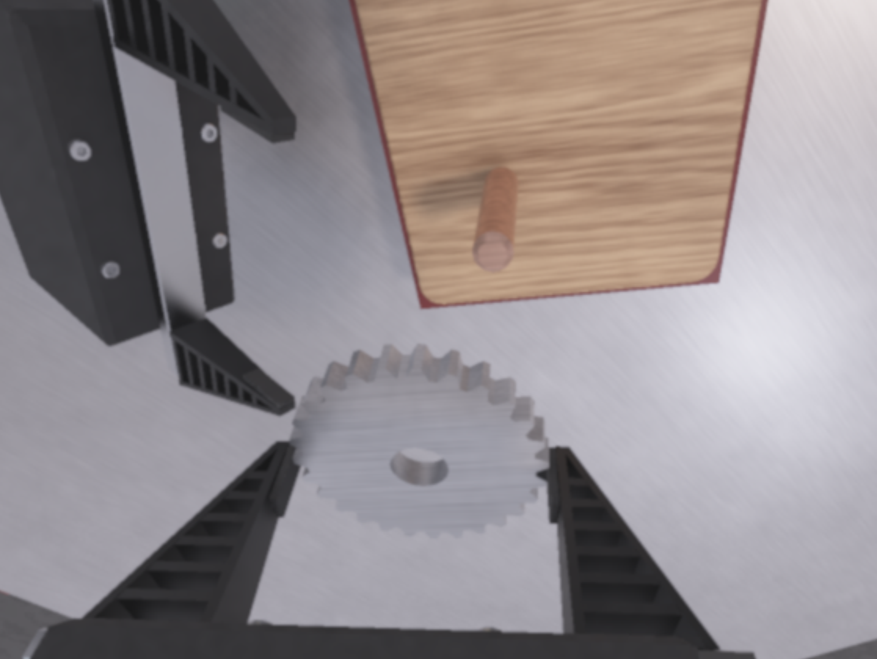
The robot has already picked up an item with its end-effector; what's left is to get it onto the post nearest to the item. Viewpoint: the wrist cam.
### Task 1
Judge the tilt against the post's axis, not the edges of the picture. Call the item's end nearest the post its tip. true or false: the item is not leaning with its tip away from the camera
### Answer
true
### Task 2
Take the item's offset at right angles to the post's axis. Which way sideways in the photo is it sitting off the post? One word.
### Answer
left
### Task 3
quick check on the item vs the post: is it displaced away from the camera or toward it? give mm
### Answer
away from the camera, 14.2 mm
